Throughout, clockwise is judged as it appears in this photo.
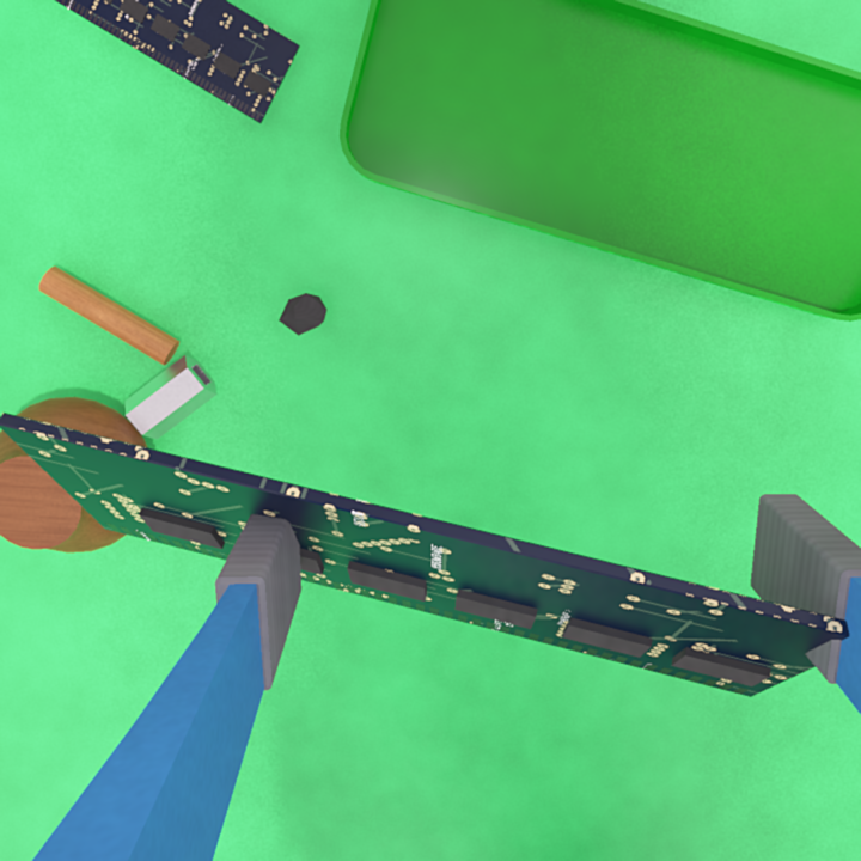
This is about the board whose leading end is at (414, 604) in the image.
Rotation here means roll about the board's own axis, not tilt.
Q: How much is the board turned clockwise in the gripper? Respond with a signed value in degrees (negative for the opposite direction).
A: 15.3

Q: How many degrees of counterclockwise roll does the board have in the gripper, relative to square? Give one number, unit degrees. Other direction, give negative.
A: -15.3
